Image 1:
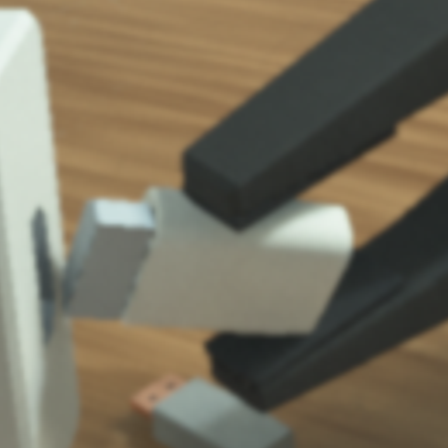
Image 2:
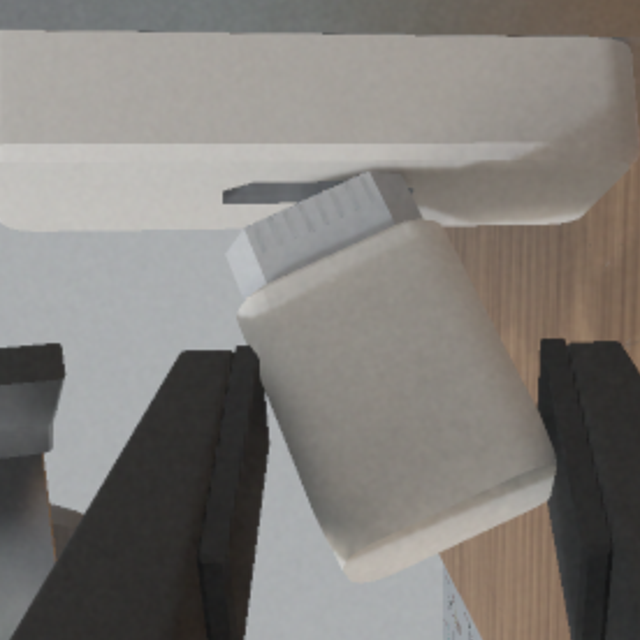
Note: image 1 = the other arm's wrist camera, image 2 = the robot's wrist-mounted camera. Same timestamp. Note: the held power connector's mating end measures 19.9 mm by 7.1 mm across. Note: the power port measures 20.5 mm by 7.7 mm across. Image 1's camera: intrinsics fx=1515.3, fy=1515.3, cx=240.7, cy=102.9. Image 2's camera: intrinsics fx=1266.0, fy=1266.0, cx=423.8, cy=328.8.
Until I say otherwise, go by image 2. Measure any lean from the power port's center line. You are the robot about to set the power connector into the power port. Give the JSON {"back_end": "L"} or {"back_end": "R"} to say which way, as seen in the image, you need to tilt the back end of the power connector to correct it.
{"back_end": "L"}
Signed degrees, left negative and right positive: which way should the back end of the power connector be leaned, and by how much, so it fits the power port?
-17.9°
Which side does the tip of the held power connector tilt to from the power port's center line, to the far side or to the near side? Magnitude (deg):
far side, 20.4 degrees
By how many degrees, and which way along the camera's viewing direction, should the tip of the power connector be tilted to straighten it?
20.4° toward the camera
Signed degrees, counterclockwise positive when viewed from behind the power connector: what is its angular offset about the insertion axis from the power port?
+15.6
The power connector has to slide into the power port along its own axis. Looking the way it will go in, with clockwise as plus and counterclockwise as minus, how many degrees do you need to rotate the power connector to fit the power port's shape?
+15.6°
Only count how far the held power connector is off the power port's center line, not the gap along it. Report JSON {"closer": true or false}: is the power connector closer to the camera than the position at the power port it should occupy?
{"closer": true}
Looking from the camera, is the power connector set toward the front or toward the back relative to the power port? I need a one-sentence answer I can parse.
It is set toward the front.
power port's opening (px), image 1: (44, 273)
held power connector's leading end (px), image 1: (77, 252)
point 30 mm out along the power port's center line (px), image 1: (261, 280)
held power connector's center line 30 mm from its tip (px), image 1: (278, 267)
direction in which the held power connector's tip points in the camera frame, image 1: [-0.94, -0.11, -0.33]
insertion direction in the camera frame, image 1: [-0.99, -0.02, 0.13]
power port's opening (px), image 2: (319, 192)
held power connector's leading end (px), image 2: (314, 216)
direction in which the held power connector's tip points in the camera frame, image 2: [-0.38, -0.79, 0.47]
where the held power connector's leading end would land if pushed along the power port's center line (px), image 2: (312, 180)
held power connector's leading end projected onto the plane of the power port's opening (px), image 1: (50, 251)
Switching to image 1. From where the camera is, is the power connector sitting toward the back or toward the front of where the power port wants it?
back
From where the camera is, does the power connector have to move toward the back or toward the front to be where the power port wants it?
front
